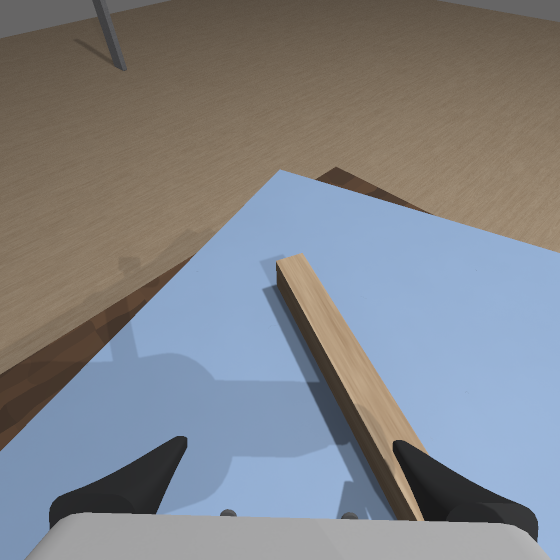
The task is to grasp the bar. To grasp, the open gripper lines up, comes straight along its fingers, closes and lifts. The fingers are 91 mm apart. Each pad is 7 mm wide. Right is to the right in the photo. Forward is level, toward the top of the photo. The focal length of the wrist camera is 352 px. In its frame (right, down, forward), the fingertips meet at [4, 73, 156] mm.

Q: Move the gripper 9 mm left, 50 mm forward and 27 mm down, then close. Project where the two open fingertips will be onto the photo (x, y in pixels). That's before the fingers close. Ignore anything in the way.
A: [196, 367] and [349, 369]

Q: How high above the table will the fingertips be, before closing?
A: 14 mm

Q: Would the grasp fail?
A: Yes
